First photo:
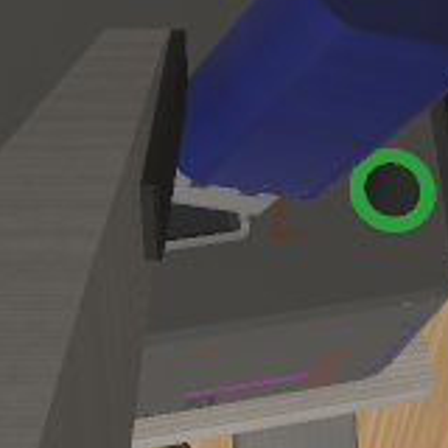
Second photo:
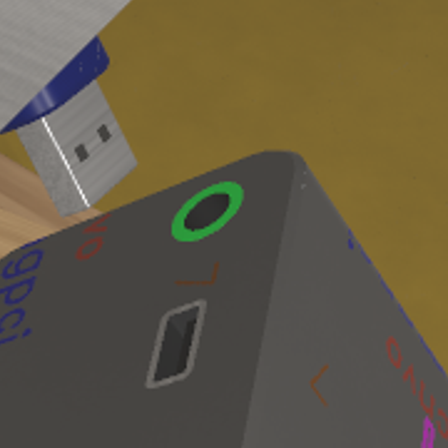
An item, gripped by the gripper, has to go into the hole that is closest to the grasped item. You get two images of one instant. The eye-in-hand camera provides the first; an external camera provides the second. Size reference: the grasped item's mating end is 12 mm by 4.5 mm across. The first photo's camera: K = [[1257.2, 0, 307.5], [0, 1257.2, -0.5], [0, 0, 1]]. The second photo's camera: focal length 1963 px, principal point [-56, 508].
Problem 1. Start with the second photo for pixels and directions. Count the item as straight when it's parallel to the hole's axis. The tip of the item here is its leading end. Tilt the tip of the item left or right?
Right
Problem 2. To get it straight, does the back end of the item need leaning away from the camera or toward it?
Toward the camera
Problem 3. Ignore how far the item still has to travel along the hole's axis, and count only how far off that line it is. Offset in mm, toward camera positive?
2 mm
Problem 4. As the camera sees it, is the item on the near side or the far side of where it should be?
the near side
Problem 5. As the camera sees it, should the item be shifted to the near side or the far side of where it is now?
the far side
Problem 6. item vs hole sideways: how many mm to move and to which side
4 mm, left
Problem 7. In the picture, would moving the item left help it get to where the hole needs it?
Yes
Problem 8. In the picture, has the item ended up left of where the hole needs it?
No
